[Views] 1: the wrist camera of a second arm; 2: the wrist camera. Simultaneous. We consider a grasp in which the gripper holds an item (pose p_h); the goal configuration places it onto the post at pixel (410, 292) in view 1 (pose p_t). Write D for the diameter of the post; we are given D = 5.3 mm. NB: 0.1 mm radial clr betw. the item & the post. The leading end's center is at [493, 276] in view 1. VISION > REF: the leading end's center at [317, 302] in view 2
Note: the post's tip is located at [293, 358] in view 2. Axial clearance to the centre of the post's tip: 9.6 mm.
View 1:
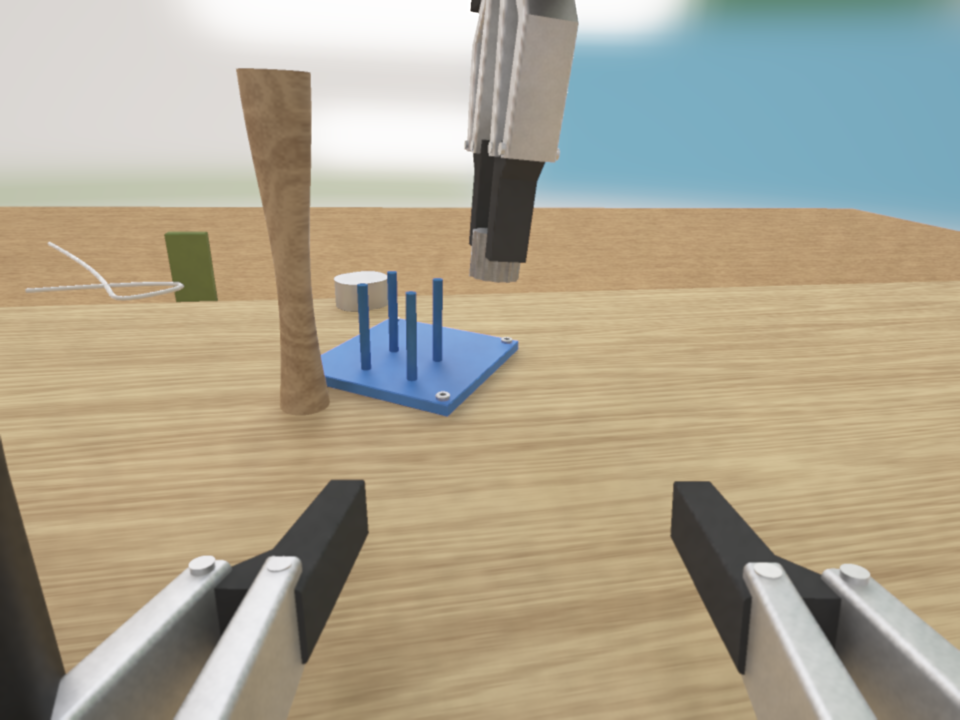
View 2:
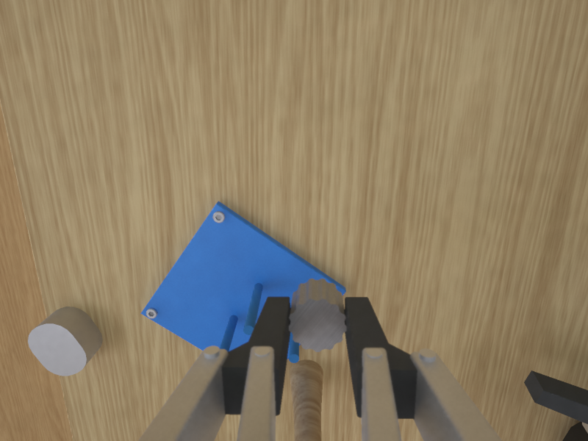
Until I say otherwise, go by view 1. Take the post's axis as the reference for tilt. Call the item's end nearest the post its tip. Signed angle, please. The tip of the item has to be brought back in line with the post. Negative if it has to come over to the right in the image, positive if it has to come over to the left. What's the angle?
-4°
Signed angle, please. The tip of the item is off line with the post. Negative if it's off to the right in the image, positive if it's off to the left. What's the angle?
4°
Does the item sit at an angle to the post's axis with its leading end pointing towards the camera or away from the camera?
towards
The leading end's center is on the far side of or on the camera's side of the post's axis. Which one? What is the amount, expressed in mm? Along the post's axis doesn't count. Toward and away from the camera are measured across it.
camera's side, 4.0 mm
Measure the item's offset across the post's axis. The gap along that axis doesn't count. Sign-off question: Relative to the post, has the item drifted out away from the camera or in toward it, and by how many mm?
In toward the camera, 4.0 mm
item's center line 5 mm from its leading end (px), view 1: [494, 266]
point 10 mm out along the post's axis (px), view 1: [410, 271]
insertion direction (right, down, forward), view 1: [-0.03, 0.92, 0.40]
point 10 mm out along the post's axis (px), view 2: [293, 372]
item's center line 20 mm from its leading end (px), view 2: [317, 325]
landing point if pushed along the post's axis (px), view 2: [316, 291]
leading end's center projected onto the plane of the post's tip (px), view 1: [492, 296]
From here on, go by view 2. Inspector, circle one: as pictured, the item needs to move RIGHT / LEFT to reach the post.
Left
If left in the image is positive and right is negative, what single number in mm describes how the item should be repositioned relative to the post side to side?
+11.4 mm
